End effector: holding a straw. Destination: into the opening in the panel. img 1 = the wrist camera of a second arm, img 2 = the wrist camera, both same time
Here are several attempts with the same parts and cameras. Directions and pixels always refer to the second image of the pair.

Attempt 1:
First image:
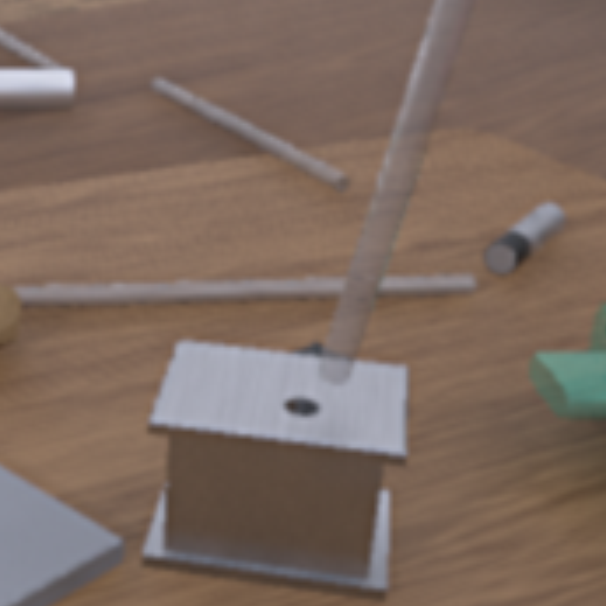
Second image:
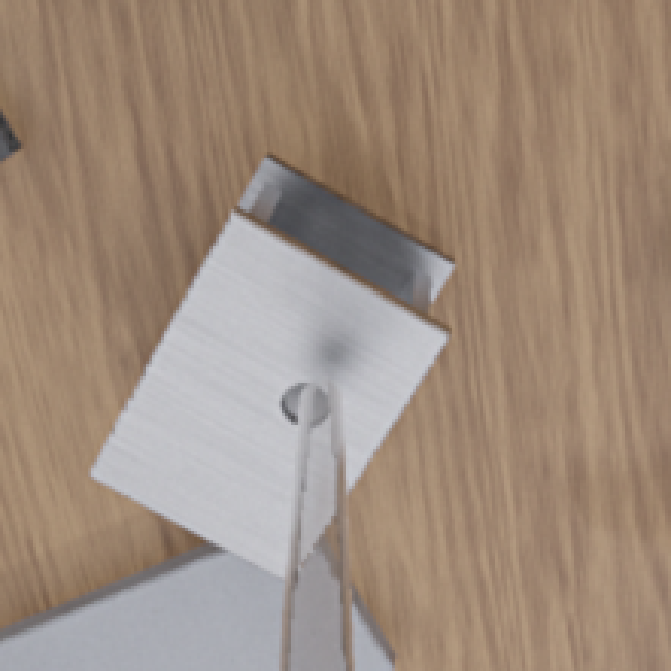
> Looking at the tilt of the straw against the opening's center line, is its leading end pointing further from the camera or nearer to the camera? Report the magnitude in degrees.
Further, 9.7°
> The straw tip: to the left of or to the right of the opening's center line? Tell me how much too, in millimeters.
Right, 1.9 mm
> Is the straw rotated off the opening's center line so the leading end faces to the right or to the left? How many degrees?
Left, 3.3°
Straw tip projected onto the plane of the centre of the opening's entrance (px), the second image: (326, 379)

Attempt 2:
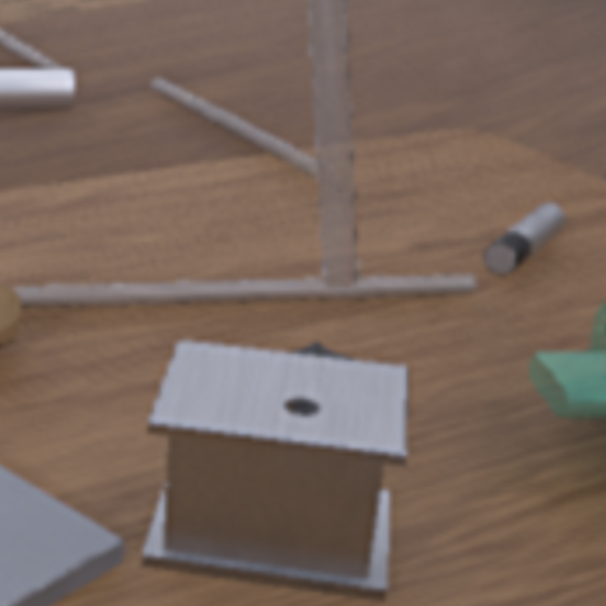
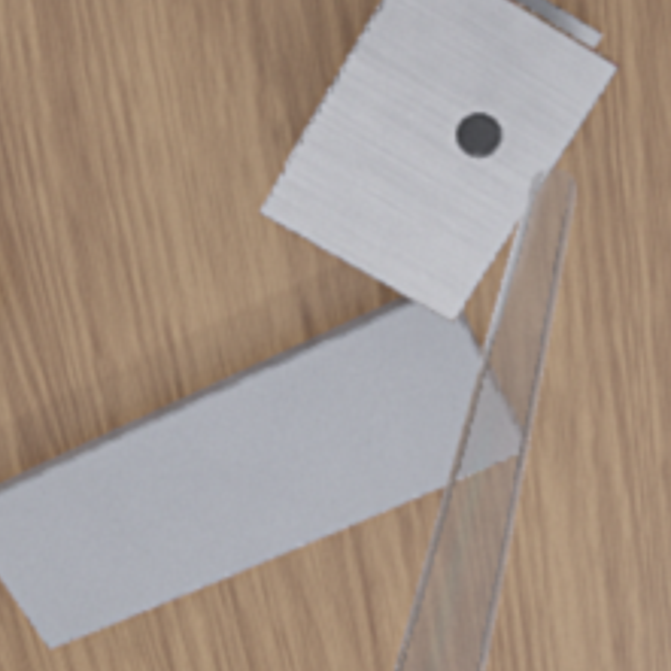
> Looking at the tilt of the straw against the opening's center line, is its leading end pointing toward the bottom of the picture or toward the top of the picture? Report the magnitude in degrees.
Up, 5.6°
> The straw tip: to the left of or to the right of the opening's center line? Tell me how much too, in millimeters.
Right, 9.3 mm
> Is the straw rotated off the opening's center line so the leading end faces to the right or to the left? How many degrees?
Right, 7.6°
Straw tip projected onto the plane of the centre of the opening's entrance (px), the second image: (542, 137)

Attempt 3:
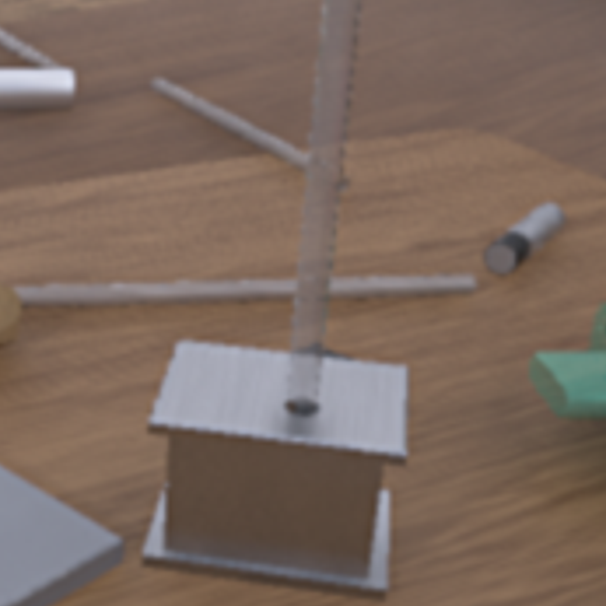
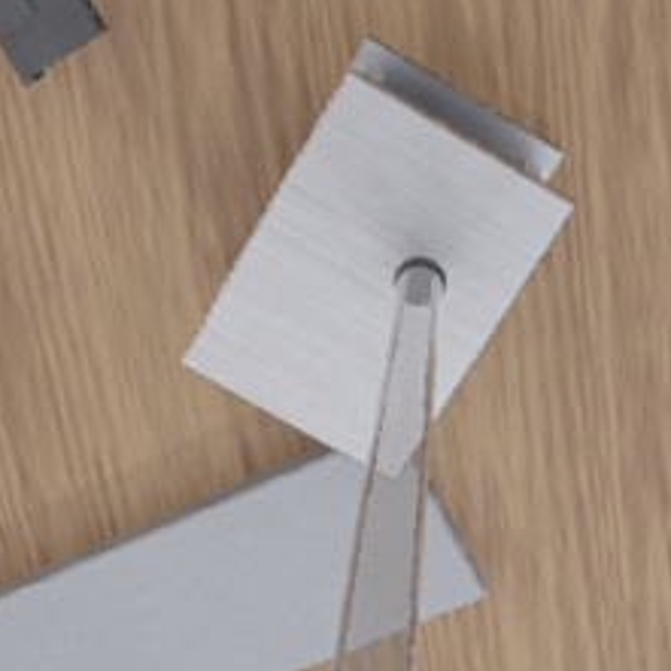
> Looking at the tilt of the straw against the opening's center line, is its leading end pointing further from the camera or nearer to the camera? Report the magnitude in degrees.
0.0°
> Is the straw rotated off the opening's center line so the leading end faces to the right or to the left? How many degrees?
0.0°
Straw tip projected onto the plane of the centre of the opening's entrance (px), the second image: (419, 284)

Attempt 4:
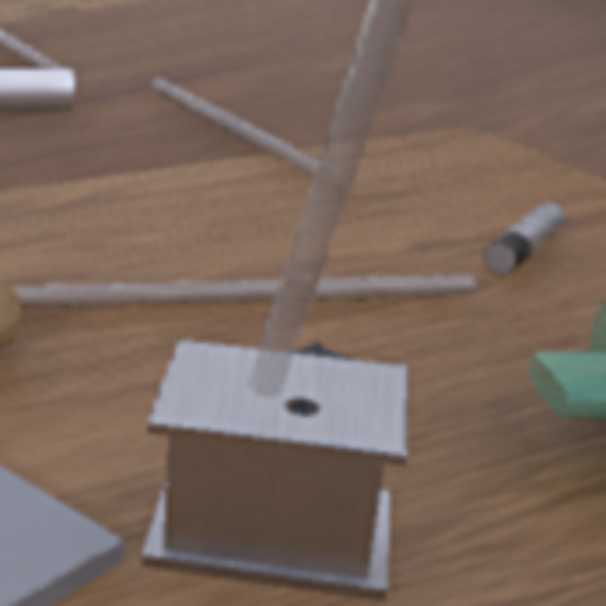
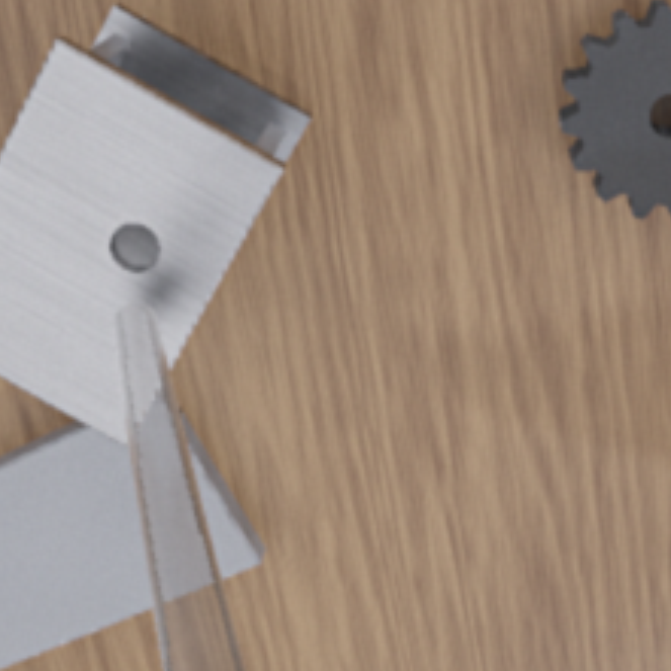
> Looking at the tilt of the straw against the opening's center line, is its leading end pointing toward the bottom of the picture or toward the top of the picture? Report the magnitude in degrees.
Down, 2.6°
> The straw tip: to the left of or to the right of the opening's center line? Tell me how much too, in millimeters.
Right, 0.8 mm
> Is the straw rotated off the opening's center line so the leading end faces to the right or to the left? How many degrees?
Left, 16.6°
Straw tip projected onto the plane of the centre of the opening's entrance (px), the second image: (145, 308)
